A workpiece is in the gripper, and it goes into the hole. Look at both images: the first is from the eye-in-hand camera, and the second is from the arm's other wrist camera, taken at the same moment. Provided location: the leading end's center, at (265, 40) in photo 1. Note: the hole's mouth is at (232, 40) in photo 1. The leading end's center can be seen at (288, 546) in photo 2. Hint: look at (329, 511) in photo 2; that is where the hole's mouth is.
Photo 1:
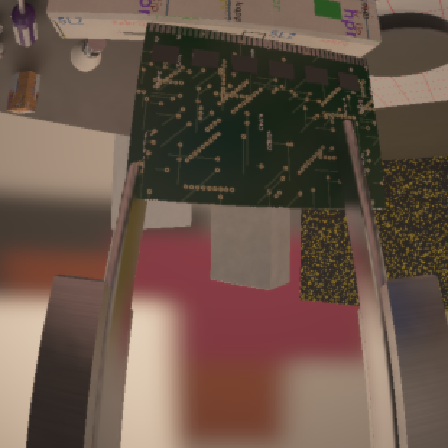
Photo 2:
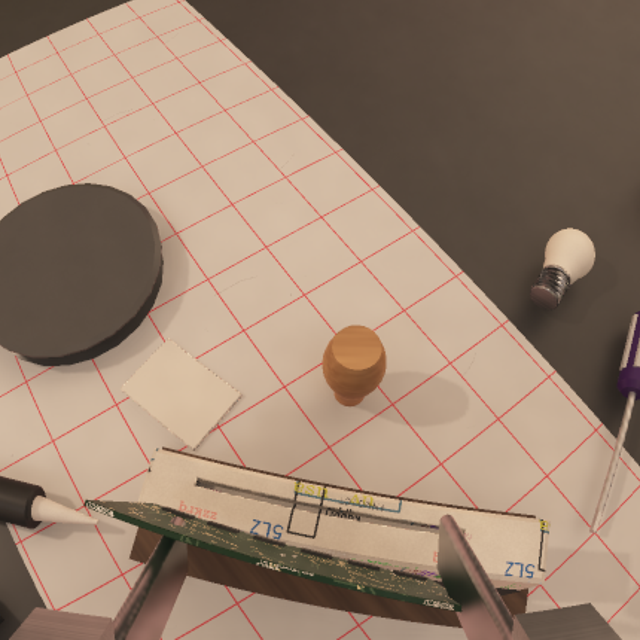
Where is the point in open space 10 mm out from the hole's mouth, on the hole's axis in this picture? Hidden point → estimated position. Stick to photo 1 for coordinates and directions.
(231, 62)
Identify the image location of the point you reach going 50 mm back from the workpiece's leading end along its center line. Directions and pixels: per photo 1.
(268, 168)
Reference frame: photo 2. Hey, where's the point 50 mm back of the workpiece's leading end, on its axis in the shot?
(280, 561)
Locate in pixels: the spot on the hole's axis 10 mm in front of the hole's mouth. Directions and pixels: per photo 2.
(330, 505)
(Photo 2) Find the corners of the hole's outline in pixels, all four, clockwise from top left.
(200, 479), (461, 528), (460, 536), (198, 486)
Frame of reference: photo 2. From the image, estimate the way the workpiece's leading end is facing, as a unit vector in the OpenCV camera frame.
[0.00, 0.38, 0.92]
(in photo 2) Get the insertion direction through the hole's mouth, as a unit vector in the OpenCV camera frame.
[0.00, 0.56, 0.83]
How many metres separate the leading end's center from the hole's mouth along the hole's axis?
0.0053 m
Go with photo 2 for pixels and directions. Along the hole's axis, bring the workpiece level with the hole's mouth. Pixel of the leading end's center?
(288, 548)
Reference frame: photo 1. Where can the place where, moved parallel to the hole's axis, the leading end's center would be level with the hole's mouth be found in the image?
(265, 27)
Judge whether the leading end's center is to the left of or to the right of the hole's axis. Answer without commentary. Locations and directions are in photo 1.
Right
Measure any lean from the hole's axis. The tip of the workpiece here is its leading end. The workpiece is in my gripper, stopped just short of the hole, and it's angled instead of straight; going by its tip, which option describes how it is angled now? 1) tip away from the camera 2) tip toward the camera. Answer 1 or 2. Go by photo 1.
1
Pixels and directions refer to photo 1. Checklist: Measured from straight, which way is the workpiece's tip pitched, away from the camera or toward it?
The tip is pitched 11° away from the camera.
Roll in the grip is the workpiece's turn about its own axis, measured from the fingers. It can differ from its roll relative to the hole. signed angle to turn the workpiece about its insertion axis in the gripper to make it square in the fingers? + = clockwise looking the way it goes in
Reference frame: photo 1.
-16°
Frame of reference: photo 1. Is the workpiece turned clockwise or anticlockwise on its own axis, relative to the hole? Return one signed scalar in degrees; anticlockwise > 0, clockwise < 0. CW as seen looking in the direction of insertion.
-3
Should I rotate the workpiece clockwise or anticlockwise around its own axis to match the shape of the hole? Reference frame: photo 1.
Anticlockwise
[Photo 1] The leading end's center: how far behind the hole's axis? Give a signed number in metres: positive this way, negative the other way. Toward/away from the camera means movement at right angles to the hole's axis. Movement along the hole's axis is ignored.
-0.0125
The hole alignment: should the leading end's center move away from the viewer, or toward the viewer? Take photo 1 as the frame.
Away
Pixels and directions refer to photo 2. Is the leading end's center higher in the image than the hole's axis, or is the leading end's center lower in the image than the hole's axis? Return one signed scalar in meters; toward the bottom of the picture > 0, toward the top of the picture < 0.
+0.0126
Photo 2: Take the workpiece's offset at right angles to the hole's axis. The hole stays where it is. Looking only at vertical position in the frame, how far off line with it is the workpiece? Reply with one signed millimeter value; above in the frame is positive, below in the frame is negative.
-12.6 mm
